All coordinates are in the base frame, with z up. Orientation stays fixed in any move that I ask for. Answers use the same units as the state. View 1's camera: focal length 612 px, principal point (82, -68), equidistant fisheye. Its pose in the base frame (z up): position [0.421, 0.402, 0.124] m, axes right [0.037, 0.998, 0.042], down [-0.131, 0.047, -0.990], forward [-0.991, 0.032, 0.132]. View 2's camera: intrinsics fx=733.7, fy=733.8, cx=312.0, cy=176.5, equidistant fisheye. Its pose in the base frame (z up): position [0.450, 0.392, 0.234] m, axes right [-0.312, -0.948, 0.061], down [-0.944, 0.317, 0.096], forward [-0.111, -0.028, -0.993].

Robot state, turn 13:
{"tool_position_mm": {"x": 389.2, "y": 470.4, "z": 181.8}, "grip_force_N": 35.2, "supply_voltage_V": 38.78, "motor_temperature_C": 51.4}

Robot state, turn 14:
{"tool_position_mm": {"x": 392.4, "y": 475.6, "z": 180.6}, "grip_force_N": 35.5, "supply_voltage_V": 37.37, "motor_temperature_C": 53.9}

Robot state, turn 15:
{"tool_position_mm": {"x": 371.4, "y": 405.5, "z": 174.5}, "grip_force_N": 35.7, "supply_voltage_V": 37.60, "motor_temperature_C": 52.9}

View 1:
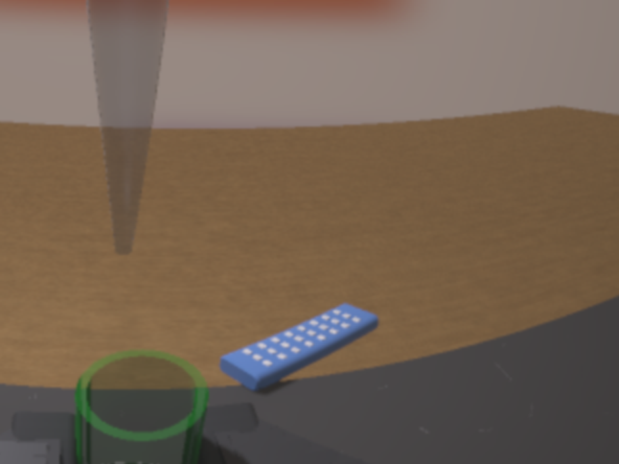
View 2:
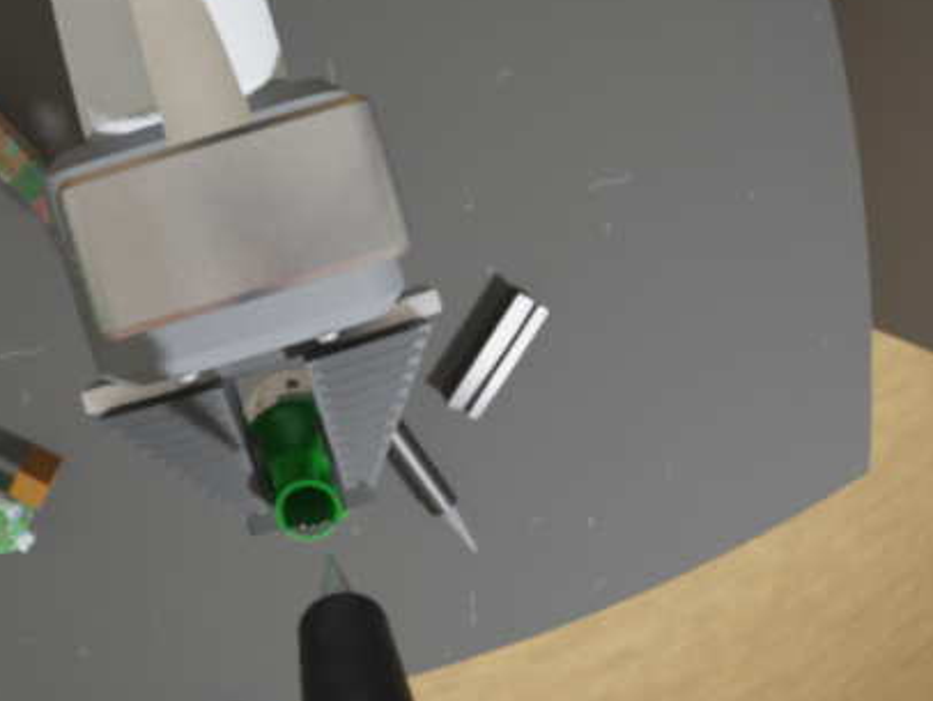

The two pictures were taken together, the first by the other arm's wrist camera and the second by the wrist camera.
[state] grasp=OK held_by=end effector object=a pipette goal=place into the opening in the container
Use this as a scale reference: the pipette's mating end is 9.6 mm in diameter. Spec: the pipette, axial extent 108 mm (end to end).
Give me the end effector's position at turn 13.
{"x": 389.2, "y": 470.4, "z": 181.8}

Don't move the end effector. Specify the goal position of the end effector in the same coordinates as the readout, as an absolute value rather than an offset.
{"x": 371.4, "y": 405.5, "z": 174.5}

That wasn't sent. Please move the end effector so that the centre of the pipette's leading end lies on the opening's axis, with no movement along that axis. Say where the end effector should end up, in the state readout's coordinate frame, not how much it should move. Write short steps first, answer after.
Now at {"x": 371.4, "y": 405.5, "z": 174.5}
Move by {"x": 5.8, "y": 2.2, "z": -1.2}
x: 371.4 + 5.8 = 377.2
y: 405.5 + 2.2 = 407.7
z: 174.5 - 1.2 = 173.3
Final answer: {"x": 377.2, "y": 407.7, "z": 173.3}

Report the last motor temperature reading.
52.9 C
